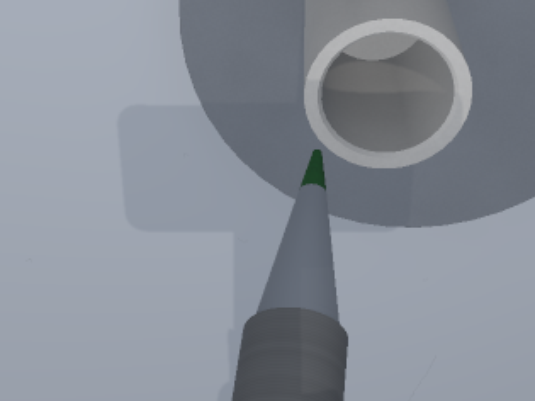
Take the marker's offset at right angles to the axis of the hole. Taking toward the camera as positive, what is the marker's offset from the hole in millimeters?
-11.0 mm
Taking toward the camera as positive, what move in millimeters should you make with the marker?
11.0 mm
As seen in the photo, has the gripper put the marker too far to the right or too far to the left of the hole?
It has put it too far to the left.
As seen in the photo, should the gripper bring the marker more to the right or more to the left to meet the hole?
It should bring it more to the right.
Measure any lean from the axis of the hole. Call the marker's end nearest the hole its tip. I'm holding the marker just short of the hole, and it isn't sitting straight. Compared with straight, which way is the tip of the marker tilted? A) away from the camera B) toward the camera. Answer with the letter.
B
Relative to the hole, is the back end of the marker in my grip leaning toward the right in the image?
No
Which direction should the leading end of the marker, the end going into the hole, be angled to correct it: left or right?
left
